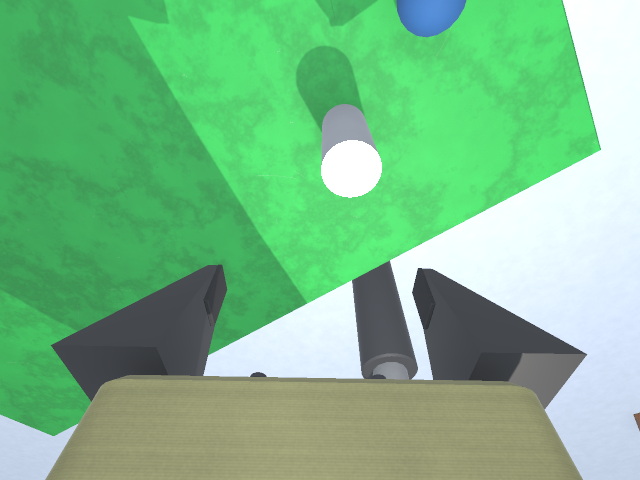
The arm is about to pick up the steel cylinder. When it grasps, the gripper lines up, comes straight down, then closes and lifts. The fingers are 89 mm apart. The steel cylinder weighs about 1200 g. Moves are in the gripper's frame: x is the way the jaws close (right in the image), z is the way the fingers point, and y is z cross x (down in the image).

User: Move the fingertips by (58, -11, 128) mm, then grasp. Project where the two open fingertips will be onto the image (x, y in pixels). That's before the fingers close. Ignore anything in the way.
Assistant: (339, 157) and (454, 159)

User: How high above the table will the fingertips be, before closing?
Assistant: 86 mm

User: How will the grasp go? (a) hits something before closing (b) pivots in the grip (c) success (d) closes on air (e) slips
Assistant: a

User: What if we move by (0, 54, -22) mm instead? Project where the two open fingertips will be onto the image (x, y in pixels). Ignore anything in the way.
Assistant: (230, 386) and (405, 389)

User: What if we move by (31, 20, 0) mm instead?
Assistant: (293, 308) and (469, 311)

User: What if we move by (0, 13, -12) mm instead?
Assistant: (222, 316) and (415, 319)

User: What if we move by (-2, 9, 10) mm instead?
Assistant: (228, 277) and (402, 280)

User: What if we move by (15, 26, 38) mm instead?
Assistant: (271, 267) and (418, 270)

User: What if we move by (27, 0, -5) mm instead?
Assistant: (281, 286) and (476, 289)

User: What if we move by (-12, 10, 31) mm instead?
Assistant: (220, 254) and (378, 256)

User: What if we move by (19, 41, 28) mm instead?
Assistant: (277, 298) and (423, 300)
